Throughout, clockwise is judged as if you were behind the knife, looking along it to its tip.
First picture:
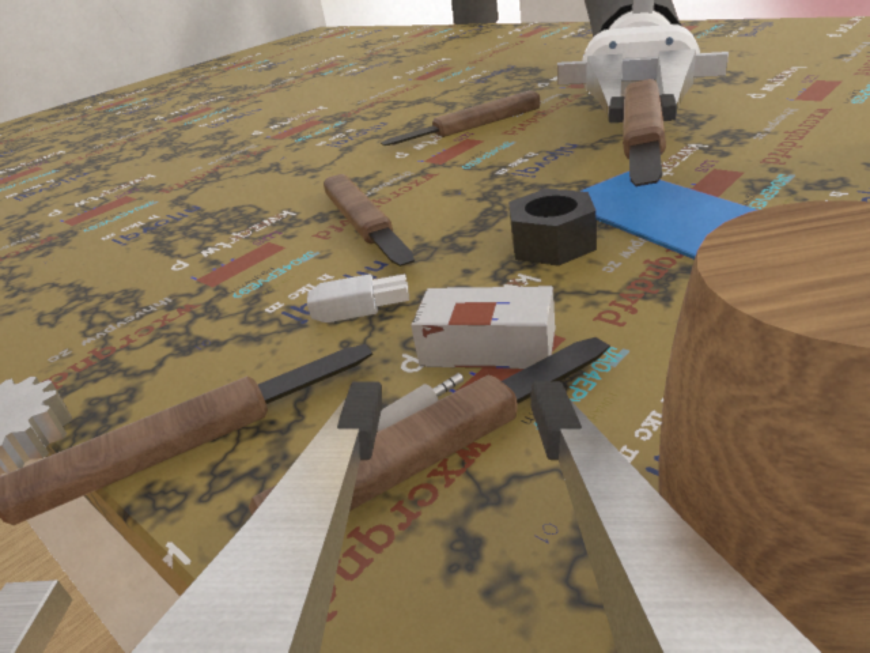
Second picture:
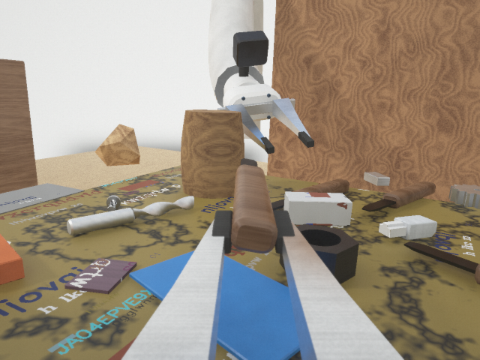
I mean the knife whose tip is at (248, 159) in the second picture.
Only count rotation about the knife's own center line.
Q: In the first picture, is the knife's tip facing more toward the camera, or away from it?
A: toward
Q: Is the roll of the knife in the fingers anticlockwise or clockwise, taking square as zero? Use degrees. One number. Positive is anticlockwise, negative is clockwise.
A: -10
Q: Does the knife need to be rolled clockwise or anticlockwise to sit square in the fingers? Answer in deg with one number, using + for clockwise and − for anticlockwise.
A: -10
